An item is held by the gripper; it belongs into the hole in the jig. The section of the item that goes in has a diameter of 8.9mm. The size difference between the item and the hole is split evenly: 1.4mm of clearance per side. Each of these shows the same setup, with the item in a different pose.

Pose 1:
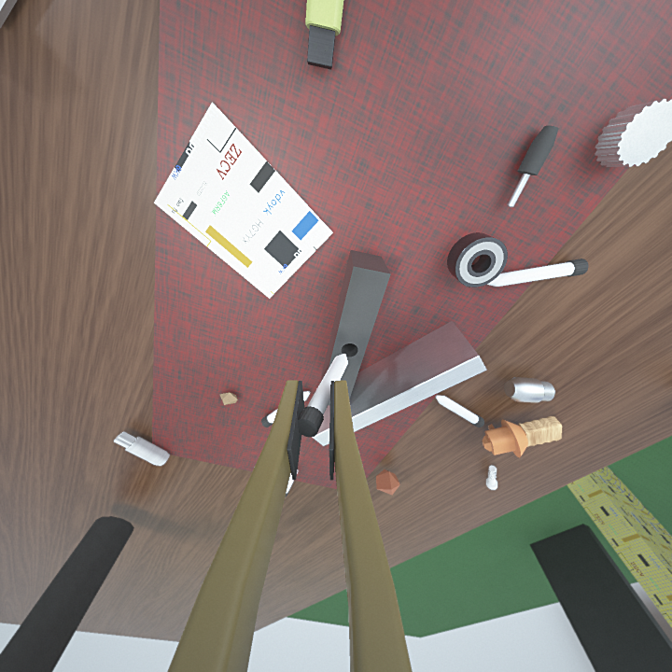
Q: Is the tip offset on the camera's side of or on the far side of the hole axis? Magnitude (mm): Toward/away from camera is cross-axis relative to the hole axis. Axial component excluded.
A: 3 mm to the camera's side
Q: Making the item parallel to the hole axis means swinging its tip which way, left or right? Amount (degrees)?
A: 17 deg left
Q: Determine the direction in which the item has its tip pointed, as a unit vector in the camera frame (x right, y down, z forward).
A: [0.29, -0.44, 0.85]

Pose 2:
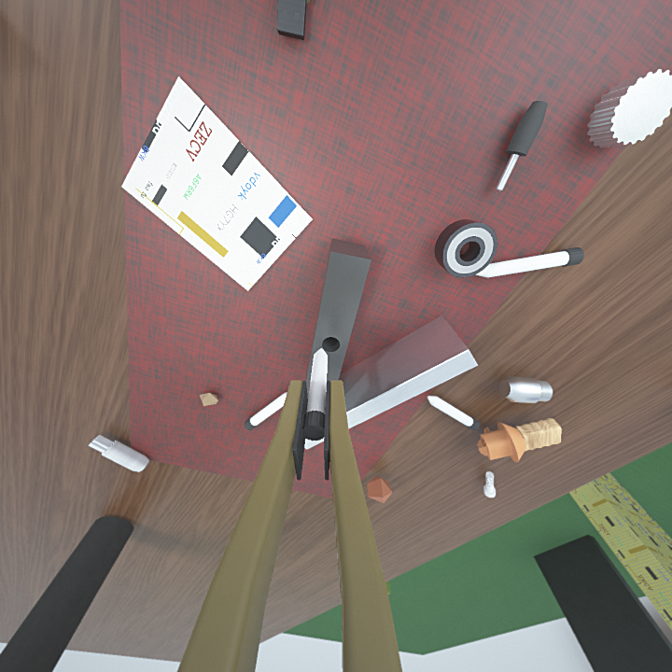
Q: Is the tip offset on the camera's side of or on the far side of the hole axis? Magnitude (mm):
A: 4 mm to the far side
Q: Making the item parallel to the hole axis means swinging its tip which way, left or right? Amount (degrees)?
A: 0 deg
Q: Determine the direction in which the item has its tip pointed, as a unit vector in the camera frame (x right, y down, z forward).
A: [0.00, -0.53, 0.85]

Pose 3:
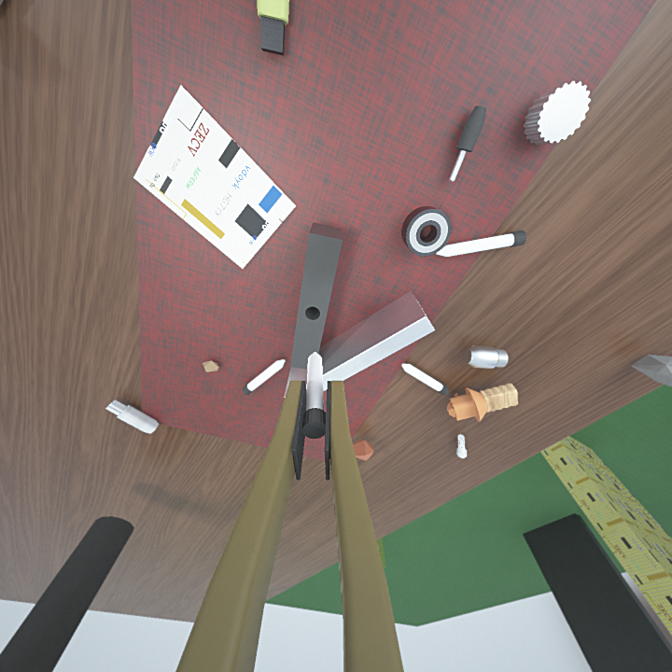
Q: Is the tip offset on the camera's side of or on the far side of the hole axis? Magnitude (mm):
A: 8 mm to the far side
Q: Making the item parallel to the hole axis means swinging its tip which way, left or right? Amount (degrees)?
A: 3 deg right
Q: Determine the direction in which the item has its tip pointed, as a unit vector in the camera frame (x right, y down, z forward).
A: [-0.07, -0.47, 0.88]

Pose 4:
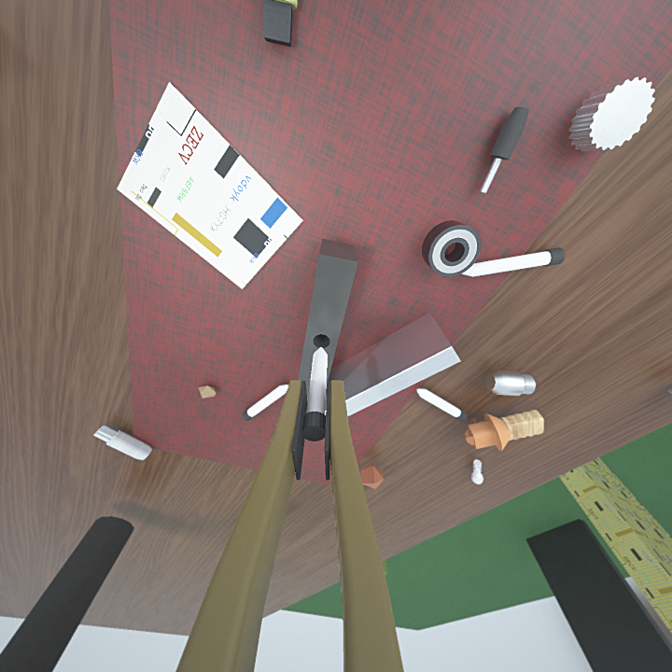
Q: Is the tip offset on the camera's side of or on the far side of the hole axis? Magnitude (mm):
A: 0 mm
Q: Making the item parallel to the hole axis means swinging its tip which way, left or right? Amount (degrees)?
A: 0 deg
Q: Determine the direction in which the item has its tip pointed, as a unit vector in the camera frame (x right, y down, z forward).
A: [0.00, -0.55, 0.84]

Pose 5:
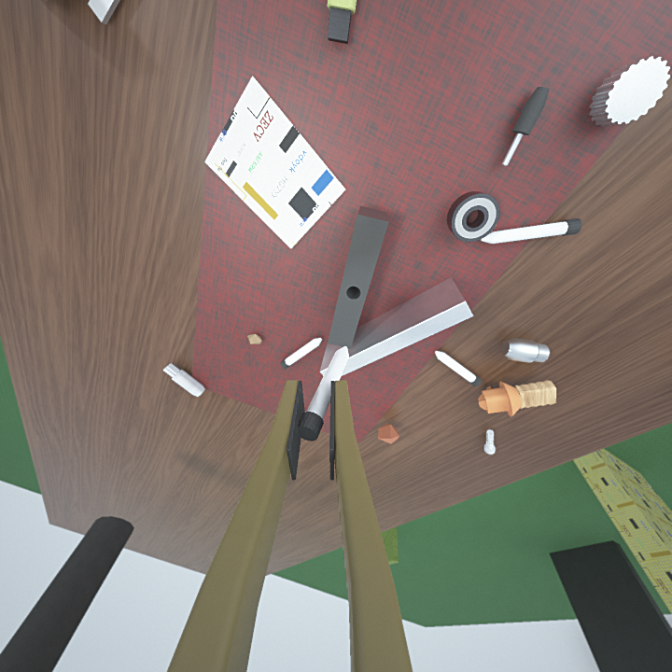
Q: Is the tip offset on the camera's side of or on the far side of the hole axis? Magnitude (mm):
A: 9 mm to the far side
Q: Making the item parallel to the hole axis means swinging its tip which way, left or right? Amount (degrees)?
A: 10 deg left
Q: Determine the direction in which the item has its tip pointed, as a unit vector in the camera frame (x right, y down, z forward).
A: [0.31, -0.57, 0.76]

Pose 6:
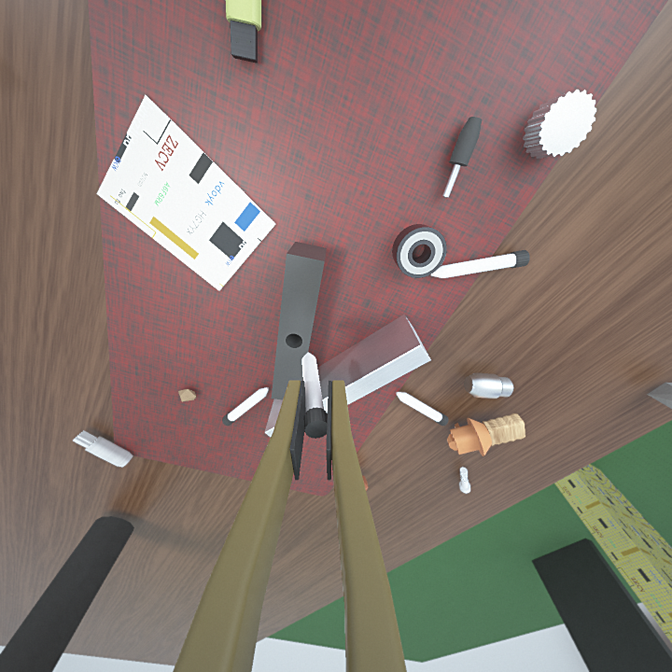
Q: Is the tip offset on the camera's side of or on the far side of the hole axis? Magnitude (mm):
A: 1 mm to the far side
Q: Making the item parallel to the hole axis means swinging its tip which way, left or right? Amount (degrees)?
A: 8 deg right
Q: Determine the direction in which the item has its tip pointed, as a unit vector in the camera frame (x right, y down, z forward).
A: [-0.16, -0.46, 0.87]

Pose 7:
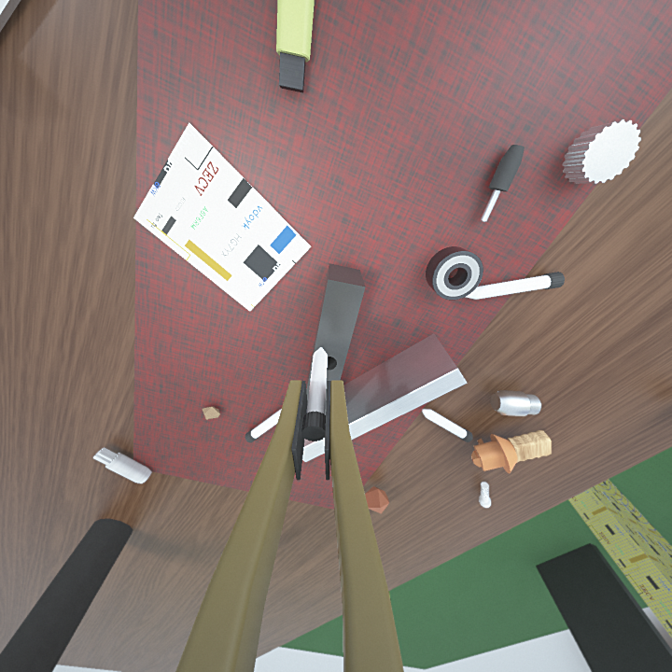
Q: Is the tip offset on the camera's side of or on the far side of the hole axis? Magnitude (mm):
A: 13 mm to the camera's side
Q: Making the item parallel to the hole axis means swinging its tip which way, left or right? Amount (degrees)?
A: 0 deg
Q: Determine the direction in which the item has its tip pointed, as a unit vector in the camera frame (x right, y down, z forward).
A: [0.00, -0.55, 0.84]
